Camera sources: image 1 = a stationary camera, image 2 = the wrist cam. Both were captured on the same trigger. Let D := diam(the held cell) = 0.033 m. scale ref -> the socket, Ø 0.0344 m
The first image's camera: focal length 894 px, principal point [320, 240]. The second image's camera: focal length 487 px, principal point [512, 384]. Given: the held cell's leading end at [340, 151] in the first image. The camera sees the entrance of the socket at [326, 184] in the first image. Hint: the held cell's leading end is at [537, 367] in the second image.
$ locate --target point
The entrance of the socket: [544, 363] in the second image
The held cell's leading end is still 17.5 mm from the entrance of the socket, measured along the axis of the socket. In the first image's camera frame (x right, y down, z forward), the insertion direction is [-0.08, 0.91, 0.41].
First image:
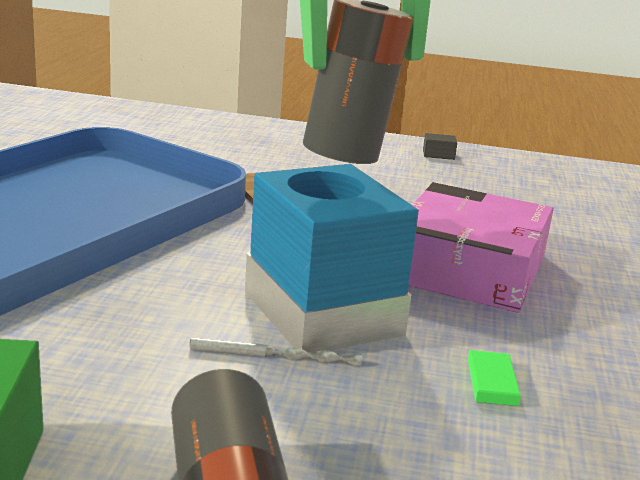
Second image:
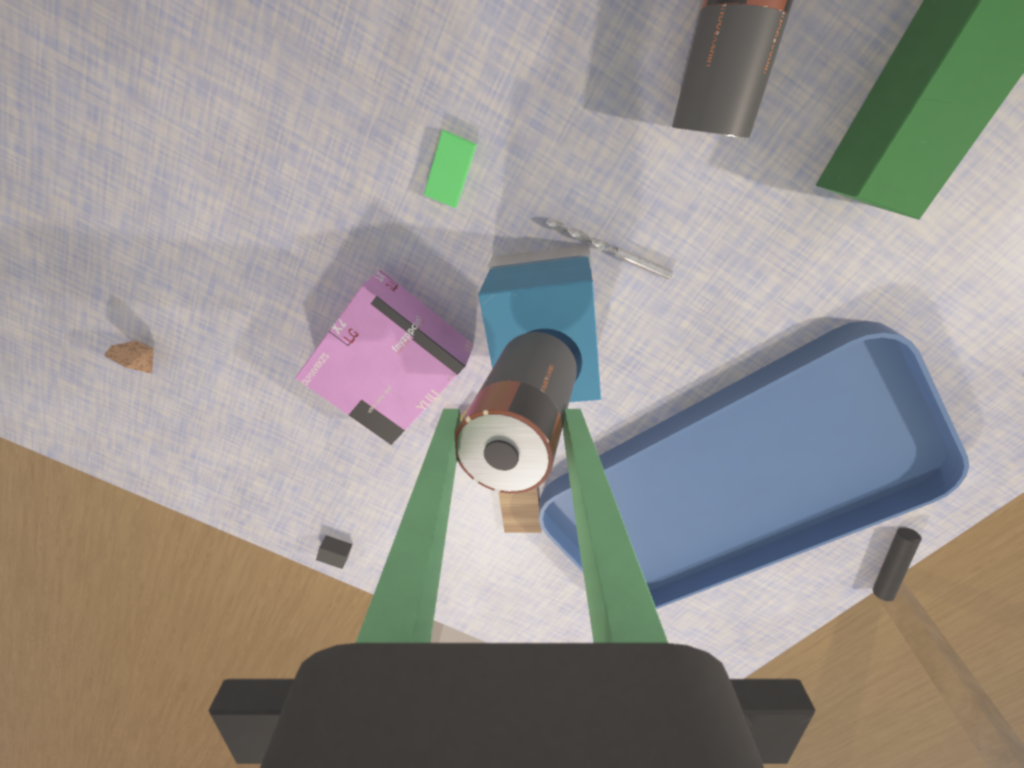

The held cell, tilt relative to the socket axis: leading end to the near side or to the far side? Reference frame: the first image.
near side
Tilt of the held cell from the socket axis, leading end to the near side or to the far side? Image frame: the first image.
near side
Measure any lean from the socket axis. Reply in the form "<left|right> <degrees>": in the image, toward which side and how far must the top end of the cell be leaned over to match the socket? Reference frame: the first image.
left 8
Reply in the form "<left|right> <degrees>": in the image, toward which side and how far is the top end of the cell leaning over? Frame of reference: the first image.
right 8
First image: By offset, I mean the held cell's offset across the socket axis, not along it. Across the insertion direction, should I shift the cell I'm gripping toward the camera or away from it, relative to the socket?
I should shift it away from the camera.
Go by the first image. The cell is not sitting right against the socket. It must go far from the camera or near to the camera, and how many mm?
Far from the camera, by 5.0 mm.
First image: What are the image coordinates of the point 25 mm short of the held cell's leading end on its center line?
[353, 94]
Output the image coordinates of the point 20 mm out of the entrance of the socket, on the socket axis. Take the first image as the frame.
[330, 141]
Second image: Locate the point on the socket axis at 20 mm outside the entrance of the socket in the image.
[543, 384]
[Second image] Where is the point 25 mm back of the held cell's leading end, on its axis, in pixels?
[525, 397]
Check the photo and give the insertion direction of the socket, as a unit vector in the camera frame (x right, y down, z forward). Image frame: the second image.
[0.09, -0.48, 0.87]
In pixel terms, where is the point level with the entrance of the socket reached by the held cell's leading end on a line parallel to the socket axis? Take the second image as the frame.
[539, 350]
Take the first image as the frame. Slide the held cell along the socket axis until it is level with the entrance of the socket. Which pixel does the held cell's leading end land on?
[336, 189]
